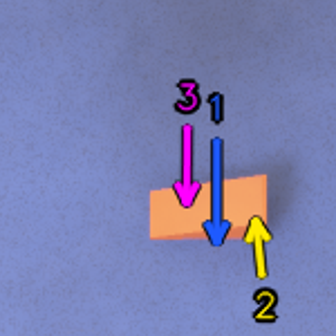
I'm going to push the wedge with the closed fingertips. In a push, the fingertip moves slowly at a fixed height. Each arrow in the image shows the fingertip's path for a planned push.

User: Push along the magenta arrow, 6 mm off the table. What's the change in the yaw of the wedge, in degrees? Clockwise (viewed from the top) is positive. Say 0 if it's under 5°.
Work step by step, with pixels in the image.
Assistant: The push goes from [187, 127] to [186, 203].
In the image, it goes mostly down.
The center of mass is at [223, 210].
The push's line passes left of the center of mass.
Pushing down, left of the center of mass, turns it counterclockwise.
Answer: -34
